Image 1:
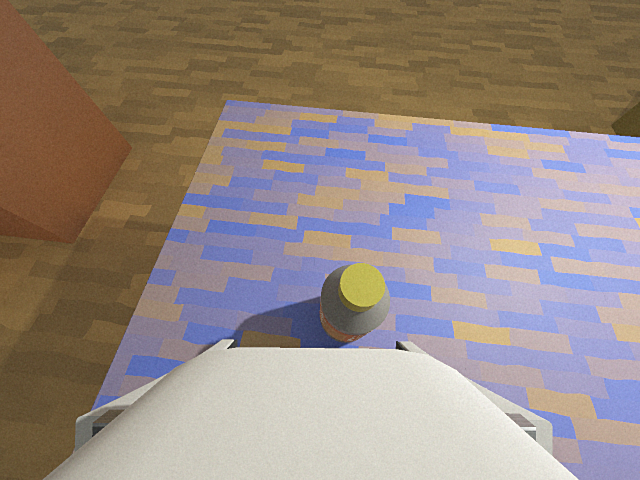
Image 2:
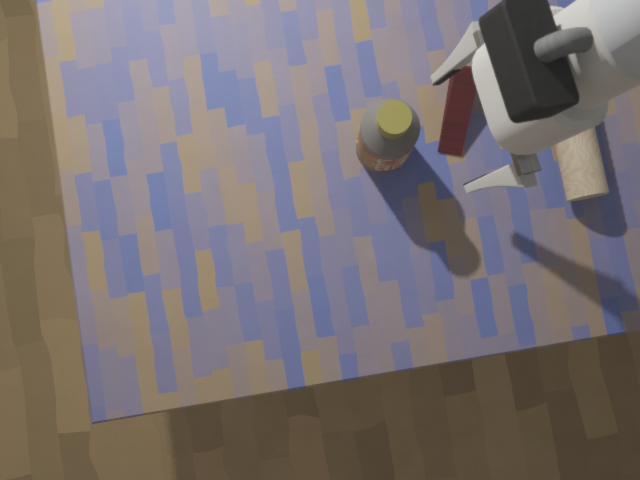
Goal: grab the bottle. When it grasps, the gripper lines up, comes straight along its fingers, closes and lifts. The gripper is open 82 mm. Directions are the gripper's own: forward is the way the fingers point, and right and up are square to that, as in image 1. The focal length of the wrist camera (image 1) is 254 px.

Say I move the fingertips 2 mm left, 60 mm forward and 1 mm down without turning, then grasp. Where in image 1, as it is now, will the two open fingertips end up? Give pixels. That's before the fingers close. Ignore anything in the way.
[259, 316] and [368, 317]

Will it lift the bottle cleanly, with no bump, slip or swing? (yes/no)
no

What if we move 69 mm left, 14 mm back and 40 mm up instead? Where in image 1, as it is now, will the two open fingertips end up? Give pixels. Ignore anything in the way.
[81, 269] and [258, 271]

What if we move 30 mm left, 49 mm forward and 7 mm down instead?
[217, 328] and [332, 329]

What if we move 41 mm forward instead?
[256, 322] and [377, 323]
